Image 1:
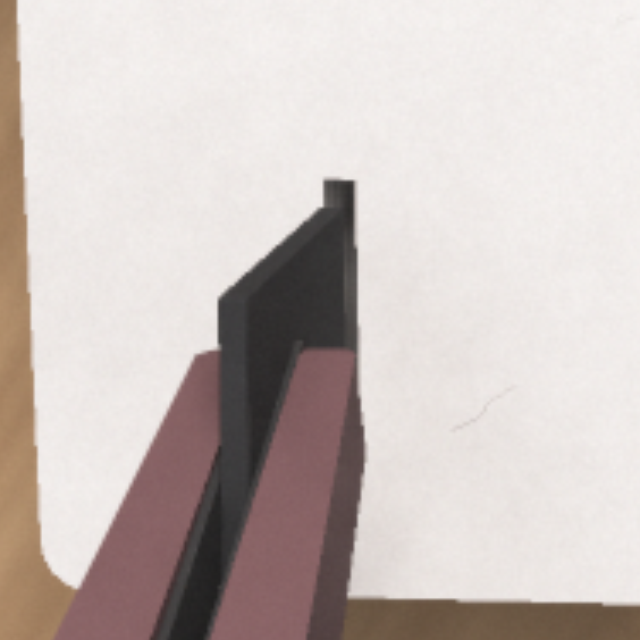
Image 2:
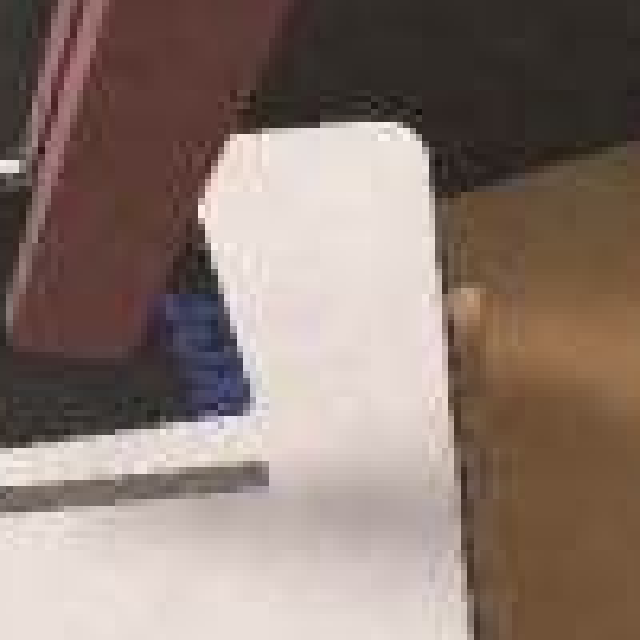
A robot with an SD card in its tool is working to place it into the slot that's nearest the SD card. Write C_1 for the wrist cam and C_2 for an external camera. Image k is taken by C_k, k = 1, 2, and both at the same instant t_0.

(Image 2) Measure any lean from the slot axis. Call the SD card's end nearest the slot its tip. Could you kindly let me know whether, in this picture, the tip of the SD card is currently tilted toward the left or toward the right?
The tip is tilted toward the right.
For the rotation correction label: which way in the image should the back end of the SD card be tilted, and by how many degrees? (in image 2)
Right, 4°
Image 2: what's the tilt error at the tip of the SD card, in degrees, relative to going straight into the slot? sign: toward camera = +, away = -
+3°
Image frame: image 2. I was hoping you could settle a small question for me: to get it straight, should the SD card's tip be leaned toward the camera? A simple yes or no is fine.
No
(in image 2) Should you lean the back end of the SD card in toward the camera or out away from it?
toward
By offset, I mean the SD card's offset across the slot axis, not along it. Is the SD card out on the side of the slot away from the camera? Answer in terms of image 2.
Yes
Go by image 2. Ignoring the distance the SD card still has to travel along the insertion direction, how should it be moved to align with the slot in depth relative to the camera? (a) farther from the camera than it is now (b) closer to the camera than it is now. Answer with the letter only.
b
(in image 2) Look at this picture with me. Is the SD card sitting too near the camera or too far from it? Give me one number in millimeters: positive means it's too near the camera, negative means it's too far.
-1 mm
